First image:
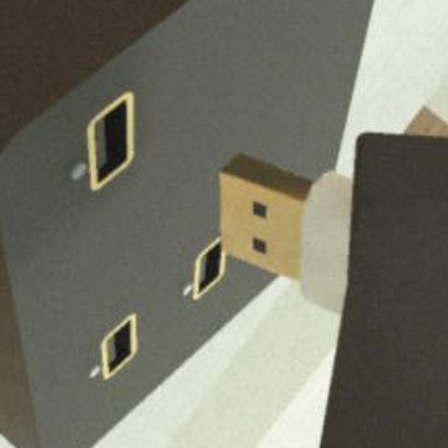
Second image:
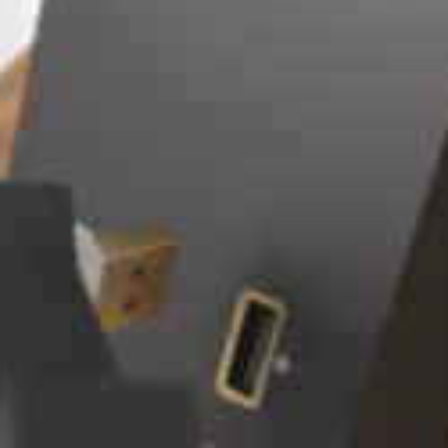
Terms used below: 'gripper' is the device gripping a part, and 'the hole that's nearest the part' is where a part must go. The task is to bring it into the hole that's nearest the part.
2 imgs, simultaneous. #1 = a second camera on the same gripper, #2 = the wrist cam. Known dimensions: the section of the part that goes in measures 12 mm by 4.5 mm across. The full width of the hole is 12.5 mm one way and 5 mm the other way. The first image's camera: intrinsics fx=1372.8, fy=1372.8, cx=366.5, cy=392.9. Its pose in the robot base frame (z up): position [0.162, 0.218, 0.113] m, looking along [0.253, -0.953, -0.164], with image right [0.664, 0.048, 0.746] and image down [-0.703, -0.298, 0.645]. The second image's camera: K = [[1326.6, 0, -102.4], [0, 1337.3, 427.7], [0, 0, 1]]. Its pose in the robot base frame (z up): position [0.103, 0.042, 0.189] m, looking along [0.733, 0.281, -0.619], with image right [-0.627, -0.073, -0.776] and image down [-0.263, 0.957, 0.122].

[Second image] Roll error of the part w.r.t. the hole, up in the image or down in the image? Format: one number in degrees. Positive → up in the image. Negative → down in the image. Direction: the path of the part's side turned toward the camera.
-15.0
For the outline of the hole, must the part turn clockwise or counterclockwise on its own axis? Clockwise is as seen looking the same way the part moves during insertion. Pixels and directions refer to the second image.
Counterclockwise
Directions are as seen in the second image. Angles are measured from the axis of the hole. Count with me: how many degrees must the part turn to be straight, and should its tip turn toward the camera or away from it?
17.1 degrees, away from the camera.
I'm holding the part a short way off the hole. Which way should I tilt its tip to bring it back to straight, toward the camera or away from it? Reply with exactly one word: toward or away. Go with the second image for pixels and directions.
away
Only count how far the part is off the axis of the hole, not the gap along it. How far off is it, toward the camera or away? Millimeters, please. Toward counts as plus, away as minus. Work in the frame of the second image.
-4 mm
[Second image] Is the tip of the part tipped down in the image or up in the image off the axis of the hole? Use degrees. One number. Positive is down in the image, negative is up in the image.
-8.5
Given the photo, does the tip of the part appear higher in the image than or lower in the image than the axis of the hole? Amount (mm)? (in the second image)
11 mm higher
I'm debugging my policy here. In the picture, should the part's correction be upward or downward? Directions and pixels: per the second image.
Downward
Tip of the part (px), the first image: (229, 202)
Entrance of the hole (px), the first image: (111, 142)
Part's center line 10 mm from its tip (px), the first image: (301, 230)
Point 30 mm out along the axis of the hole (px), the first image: (307, 311)
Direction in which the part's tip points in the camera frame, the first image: [-0.87, -0.38, 0.31]
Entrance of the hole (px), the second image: (250, 349)
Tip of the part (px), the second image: (162, 268)
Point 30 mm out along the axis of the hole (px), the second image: (89, 371)
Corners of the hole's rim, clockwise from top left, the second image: (247, 296), (279, 309), (252, 401), (222, 386)
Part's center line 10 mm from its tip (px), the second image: (94, 286)
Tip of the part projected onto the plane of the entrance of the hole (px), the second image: (218, 263)
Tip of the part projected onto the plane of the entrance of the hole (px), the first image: (161, 144)
